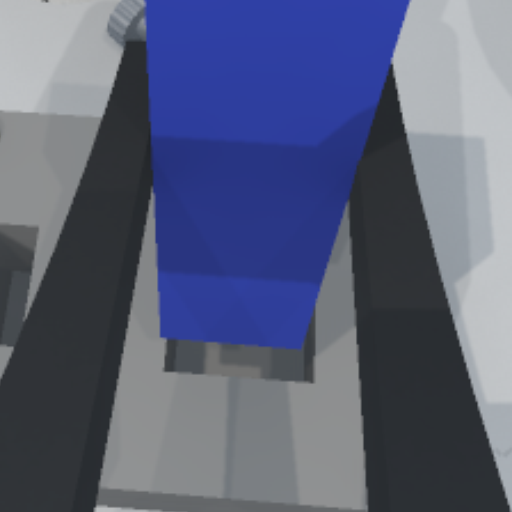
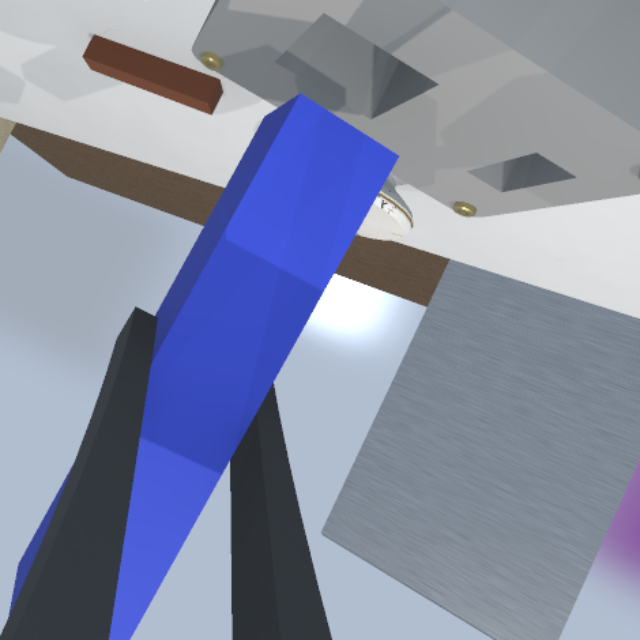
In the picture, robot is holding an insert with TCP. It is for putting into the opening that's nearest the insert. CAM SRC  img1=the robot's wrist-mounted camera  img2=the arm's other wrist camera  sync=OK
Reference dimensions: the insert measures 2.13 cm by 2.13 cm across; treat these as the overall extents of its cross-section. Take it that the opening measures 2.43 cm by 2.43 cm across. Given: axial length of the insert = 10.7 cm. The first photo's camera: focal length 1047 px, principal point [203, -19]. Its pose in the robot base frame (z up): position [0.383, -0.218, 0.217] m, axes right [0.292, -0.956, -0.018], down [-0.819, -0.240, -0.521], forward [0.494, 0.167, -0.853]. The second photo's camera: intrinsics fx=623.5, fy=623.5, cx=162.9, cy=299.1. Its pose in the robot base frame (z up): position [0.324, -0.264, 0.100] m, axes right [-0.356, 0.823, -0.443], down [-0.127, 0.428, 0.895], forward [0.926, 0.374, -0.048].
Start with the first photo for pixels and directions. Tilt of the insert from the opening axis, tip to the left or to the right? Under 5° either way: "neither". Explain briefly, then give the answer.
Tip at [234, 275]
50 mm back along its center line: [252, 123]
If it were straight, that would be at [238, 153]
The difference has a component of 15.4 px to the right
At about 8.5 px/mm, that's 15.4 / 8.5 = 1.8 mm
Its tail end leans asin(1.8 / 50) = 2° that way, so its tip points to the left
So: neither
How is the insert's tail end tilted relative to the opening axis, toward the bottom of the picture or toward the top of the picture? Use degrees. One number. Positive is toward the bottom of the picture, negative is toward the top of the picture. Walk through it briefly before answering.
Tip at [234, 275]
50 mm back along its center line: [252, 123]
If it were straight, that would be at [238, 153]
The difference has a component of 30.1 px toward the top of the picture
At about 7.95 px/mm, that's 30.1 / 7.95 = 3.8 mm
Its tail end leans asin(3.8 / 50) = 4° that way, so its tip points toward the bottom of the picture
So: -4
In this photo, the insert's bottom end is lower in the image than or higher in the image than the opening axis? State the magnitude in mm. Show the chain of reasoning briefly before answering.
Tip at [234, 275], opening at [243, 300]
Gap along the axis ≈ 12.6 mm
Pushed straight in, it lands at [234, 296]
Its miss has a component of 4.4 px toward the top of the picture
Scale that way ≈ 6.06 px/mm
Offset = 4.4 / 6.06 = 0.7 mm
So: higher, 0.7 mm
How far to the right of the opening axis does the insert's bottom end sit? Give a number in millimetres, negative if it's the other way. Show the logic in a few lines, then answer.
Tip at [234, 275], opening at [243, 300]
Gap along the axis ≈ 12.6 mm
Pushed straight in, it lands at [234, 296]
Its miss has a component of 8.6 px to the left
Scale that way ≈ 5.97 px/mm
Offset = 8.6 / 5.97 = 1.4 mm
So: -1.4
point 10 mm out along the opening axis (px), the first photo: [243, 284]
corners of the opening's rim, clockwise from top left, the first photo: [177, 224], [317, 234], [314, 383], [163, 371]
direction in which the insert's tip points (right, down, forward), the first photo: [-0.02, 0.58, 0.81]
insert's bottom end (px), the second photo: [327, 134]
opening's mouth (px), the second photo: [350, 72]
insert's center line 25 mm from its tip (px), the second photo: [264, 248]
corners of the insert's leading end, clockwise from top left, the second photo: [264, 116], [300, 93], [399, 155], [348, 168]
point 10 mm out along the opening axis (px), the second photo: [327, 118]
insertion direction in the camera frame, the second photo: [0.44, -0.90, 0.05]
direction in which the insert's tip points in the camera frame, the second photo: [0.48, -0.88, -0.02]
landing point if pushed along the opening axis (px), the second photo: [355, 77]
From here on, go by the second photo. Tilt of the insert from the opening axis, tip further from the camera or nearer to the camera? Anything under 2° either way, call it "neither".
nearer
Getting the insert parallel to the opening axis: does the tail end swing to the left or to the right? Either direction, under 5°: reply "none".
none
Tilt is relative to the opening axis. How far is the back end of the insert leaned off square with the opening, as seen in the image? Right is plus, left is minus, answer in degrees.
-3°
